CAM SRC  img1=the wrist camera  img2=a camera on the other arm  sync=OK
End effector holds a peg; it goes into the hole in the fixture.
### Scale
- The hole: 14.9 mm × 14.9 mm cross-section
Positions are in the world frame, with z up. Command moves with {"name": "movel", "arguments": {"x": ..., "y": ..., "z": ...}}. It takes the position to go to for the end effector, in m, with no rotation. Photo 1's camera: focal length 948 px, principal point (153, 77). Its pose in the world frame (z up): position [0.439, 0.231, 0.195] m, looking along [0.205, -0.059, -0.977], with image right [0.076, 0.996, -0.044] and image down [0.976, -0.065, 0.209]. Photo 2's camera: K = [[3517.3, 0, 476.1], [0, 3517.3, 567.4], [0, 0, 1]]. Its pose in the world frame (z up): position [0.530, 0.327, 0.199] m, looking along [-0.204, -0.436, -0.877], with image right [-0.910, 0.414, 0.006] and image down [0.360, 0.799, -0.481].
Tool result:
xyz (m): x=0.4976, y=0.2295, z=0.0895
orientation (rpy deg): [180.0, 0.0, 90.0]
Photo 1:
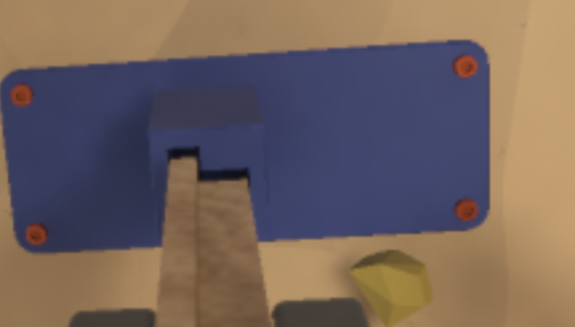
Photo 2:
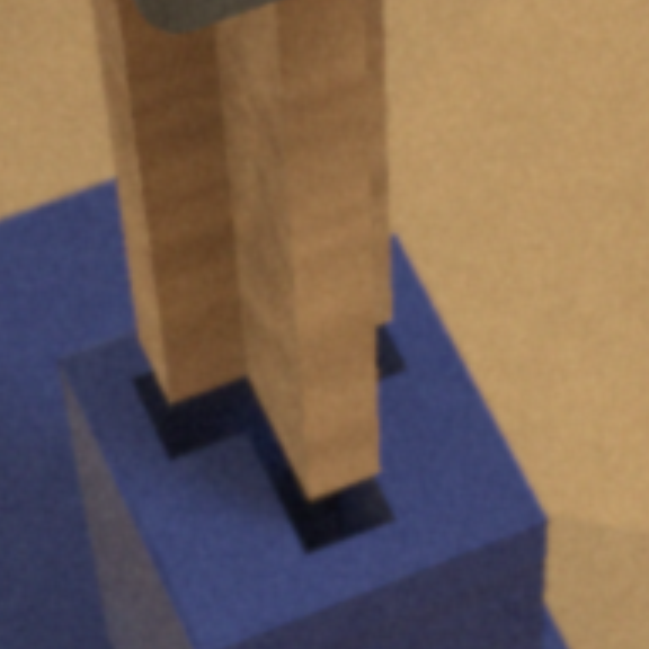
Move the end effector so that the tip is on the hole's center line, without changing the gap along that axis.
{"name": "movel", "arguments": {"x": 0.4976, "y": 0.2295, "z": 0.0895}}
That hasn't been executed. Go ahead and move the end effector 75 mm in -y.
{"name": "movel", "arguments": {"x": 0.4976, "y": 0.1545, "z": 0.0895}}
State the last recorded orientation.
[180.0, 0.0, 90.0]
